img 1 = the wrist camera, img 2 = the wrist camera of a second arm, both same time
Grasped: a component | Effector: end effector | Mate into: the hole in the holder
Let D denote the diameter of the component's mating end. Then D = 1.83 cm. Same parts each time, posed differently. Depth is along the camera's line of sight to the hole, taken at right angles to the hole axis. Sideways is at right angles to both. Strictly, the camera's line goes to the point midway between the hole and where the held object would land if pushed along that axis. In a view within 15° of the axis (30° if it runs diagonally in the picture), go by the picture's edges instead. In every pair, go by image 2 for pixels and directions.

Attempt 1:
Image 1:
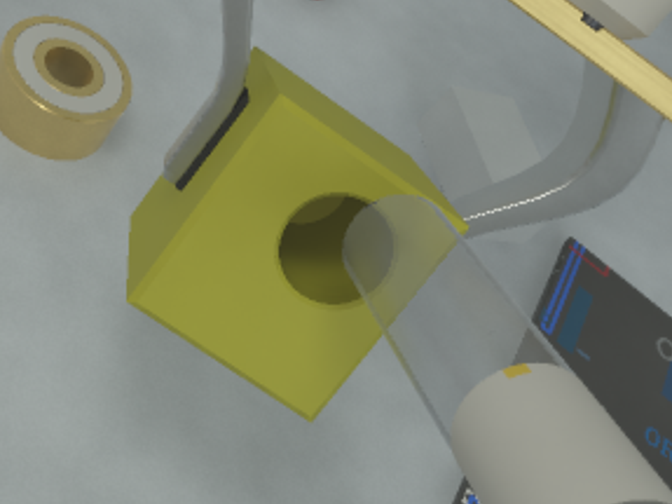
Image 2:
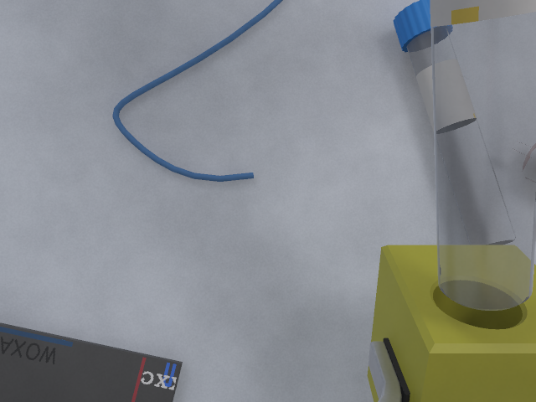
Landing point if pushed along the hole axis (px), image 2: [475, 322]

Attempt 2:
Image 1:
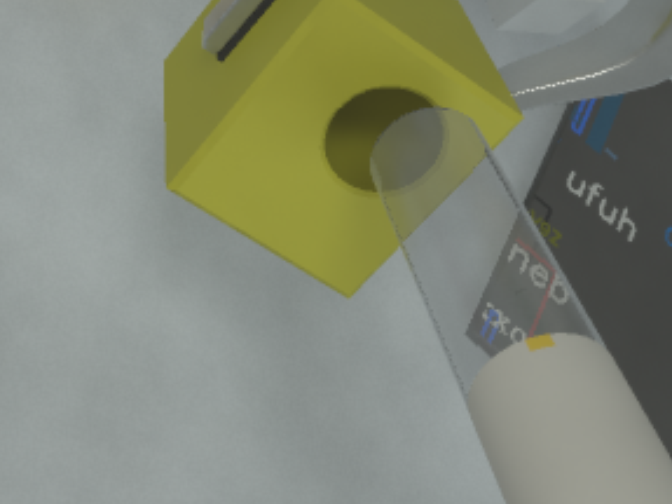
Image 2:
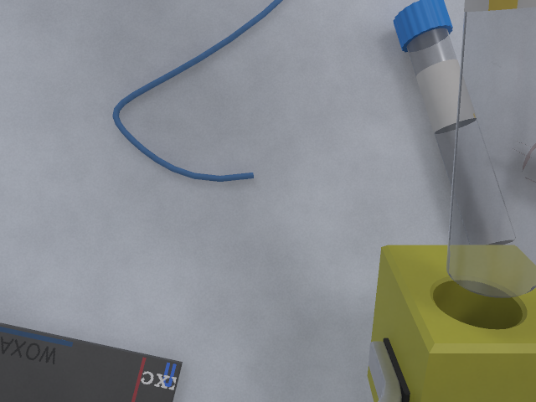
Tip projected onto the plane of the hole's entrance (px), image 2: [481, 314]

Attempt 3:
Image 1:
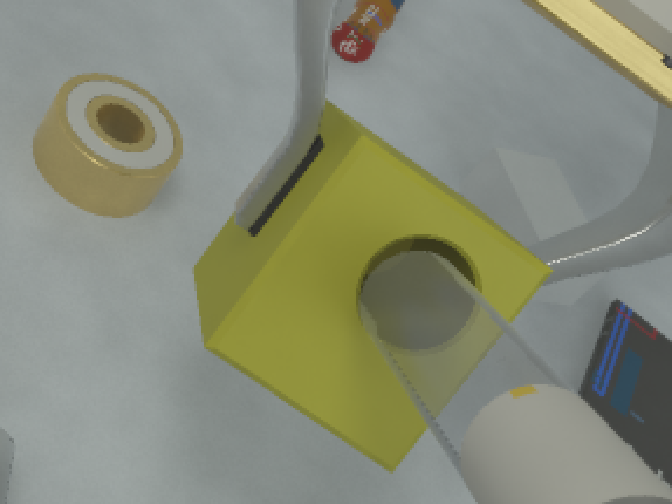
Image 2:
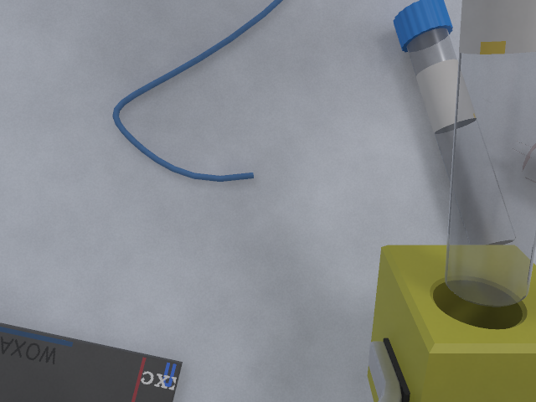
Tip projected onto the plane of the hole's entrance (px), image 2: [482, 297]

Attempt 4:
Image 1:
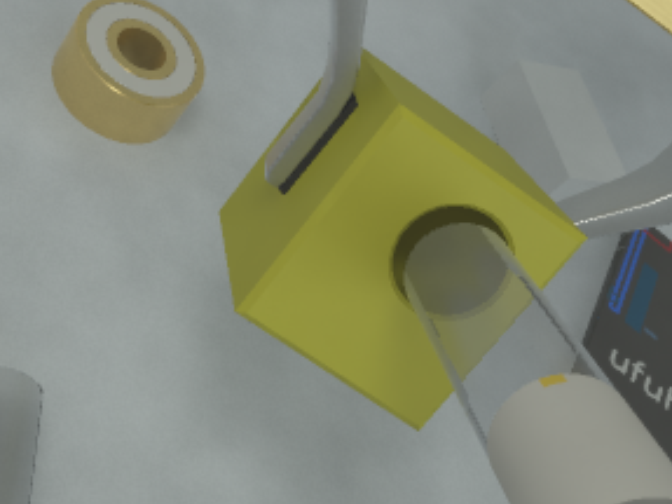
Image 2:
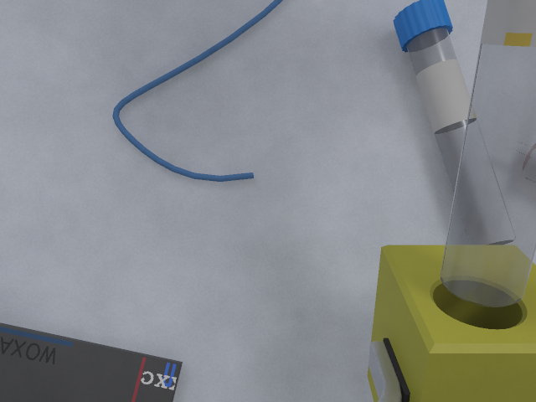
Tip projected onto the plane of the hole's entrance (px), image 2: [476, 299]
